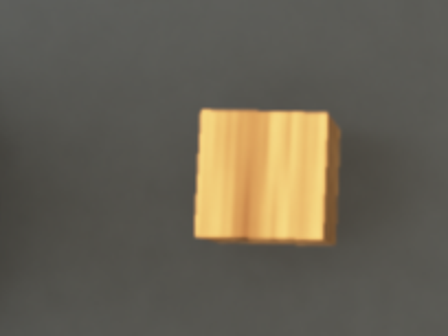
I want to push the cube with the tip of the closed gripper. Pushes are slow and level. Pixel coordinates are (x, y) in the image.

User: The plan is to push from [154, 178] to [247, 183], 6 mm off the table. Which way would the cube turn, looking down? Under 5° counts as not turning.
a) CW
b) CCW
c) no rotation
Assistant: c
